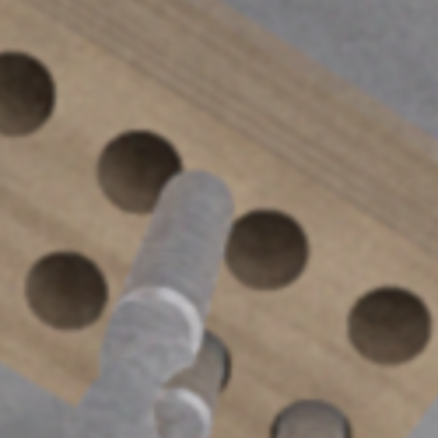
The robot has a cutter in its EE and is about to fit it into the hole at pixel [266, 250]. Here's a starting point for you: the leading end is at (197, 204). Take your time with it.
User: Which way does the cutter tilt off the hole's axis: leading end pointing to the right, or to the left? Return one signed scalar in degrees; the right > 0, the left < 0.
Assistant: 0
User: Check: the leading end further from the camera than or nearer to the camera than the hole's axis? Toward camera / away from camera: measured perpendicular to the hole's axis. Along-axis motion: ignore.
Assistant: nearer
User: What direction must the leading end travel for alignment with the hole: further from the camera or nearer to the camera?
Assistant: further
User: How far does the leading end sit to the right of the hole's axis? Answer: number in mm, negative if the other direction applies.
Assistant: -9.8
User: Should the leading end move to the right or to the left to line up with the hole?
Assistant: right
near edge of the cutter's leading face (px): (204, 176)
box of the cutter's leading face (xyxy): [168, 175, 227, 232]
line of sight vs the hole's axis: 18°
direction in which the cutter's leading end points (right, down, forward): [-0.07, -0.40, 0.91]
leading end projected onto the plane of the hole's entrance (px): (206, 177)
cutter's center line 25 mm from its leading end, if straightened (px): (174, 270)
